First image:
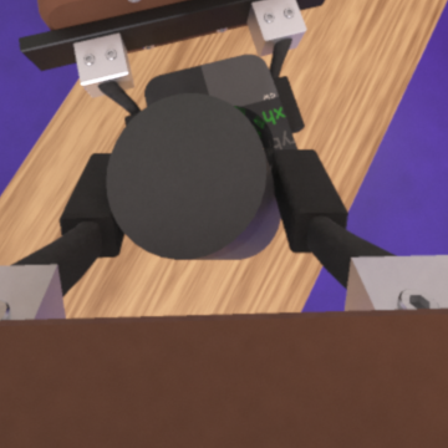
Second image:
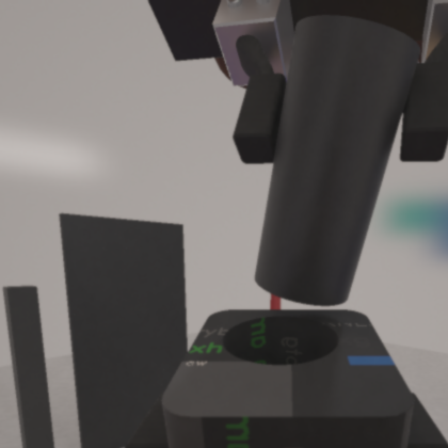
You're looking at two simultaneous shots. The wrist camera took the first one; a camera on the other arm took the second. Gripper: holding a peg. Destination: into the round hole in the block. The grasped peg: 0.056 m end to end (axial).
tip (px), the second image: (301, 285)
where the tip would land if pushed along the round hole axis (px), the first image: (232, 211)
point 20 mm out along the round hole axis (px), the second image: (280, 252)
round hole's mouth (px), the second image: (280, 337)
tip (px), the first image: (233, 208)
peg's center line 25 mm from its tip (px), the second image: (323, 192)
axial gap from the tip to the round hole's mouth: 7 mm
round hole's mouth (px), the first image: (231, 145)
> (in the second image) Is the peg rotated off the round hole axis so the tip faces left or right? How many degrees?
11 degrees left
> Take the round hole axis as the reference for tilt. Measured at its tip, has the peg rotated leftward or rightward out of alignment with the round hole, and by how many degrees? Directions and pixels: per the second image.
Leftward, 11°
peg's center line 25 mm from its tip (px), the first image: (217, 196)
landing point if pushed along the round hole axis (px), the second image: (301, 309)
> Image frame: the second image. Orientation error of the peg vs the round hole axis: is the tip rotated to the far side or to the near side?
far side
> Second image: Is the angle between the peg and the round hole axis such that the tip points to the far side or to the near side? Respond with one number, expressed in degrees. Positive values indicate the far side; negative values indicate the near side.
3
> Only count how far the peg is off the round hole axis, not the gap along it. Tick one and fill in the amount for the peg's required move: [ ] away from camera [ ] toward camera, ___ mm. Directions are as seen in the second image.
Toward camera, 19 mm
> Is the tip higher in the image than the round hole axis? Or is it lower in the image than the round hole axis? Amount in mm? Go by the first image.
20 mm lower
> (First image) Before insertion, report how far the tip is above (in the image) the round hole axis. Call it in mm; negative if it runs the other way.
-20
